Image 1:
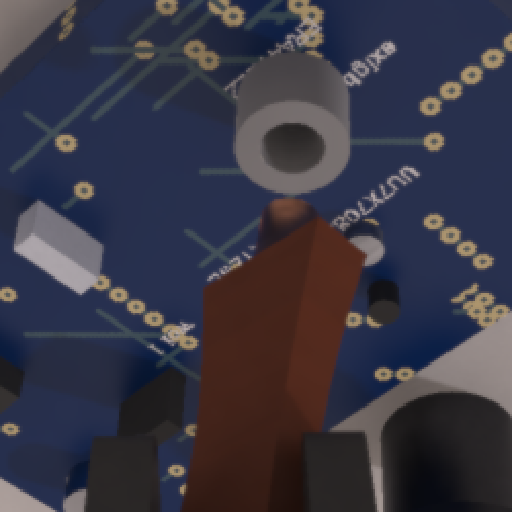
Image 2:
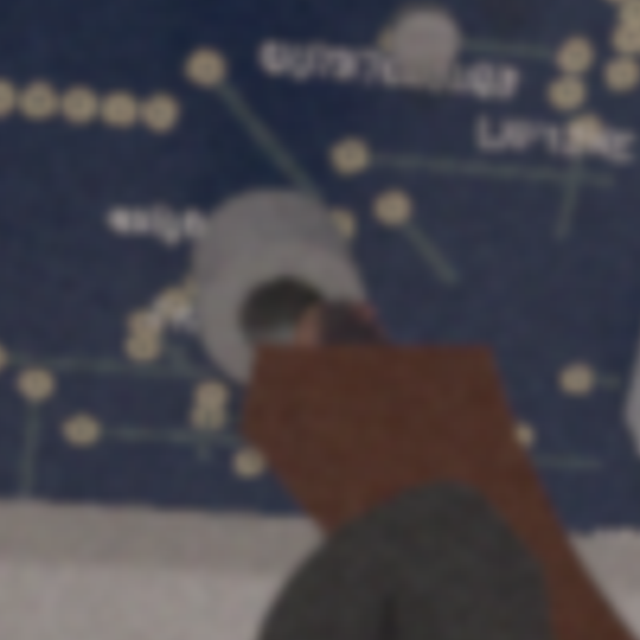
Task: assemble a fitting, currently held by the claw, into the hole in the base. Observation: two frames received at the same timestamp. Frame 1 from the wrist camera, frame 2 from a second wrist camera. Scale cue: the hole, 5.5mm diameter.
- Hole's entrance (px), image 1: (292, 148)
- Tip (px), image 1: (291, 218)
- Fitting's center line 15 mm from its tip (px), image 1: (269, 354)
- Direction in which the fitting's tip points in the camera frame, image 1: [0.15, -0.78, 0.60]
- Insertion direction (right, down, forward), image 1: [0.04, -0.72, 0.69]
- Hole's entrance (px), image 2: (283, 317)
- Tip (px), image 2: (335, 334)
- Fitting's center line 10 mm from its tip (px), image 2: (385, 424)
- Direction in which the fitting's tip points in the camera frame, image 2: [-0.31, -0.55, 0.78]
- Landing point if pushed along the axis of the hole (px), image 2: (323, 289)
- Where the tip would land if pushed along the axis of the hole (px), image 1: (292, 175)
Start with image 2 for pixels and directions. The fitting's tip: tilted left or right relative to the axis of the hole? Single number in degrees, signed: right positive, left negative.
-8
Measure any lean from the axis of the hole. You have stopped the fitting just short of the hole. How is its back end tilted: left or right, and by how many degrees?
Right, 8°
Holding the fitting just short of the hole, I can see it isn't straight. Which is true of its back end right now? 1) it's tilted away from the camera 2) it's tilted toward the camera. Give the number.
1
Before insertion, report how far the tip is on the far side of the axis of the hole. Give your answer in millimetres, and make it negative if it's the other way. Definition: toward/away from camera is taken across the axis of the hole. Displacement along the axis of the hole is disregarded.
-1.2
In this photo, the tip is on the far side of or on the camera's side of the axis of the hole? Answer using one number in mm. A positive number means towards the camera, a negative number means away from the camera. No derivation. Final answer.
1.2
